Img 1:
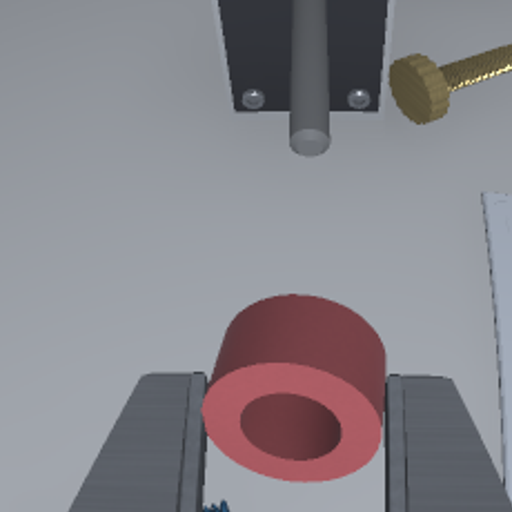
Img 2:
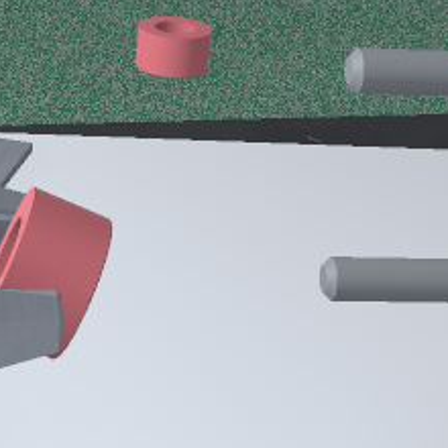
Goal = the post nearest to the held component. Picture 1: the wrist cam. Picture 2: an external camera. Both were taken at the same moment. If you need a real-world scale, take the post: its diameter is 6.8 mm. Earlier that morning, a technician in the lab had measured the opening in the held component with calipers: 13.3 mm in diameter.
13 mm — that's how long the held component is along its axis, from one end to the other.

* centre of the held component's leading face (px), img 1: (304, 358)
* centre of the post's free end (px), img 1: (309, 148)
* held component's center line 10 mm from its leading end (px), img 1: (294, 410)
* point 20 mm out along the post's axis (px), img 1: (309, 244)
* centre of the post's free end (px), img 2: (322, 278)
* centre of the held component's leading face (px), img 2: (82, 289)
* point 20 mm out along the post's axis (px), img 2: (196, 276)
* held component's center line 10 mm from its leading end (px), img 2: (23, 264)
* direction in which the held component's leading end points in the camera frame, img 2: [0.91, 0.40, 0.07]
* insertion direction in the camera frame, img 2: [1.00, 0.03, 0.06]
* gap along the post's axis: 37.7 mm
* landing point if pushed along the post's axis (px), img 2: (320, 293)
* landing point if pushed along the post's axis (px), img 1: (306, 159)
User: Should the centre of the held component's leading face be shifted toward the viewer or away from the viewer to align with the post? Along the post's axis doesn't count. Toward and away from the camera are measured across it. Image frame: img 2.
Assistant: toward
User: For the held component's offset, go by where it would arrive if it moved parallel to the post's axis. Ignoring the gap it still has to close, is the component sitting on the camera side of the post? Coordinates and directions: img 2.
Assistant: No
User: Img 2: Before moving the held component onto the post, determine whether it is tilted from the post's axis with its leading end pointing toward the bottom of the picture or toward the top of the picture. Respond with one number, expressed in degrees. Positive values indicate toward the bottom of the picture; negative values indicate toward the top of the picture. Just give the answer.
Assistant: 22
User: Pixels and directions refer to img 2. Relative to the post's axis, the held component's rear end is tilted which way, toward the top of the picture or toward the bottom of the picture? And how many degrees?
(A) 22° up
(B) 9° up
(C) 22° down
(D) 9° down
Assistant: A
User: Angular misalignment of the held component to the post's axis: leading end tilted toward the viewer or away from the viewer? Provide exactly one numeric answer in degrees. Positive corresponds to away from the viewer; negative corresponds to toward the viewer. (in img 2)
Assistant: 4
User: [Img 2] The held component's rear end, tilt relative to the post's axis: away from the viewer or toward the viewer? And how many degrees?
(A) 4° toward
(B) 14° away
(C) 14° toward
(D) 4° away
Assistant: A
